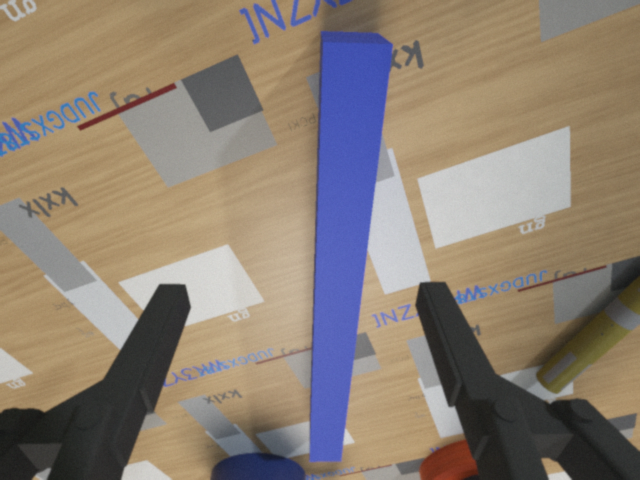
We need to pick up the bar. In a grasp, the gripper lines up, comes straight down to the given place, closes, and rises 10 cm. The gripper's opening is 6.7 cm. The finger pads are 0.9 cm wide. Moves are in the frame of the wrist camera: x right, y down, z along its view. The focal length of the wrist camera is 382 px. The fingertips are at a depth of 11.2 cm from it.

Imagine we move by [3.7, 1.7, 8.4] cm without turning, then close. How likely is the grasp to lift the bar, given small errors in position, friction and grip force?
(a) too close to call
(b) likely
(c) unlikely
a

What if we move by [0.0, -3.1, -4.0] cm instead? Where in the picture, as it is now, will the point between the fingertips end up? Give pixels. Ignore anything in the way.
[294, 160]

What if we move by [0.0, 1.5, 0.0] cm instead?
[303, 345]

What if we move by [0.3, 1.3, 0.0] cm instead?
[315, 339]

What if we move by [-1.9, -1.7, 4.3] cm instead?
[261, 237]
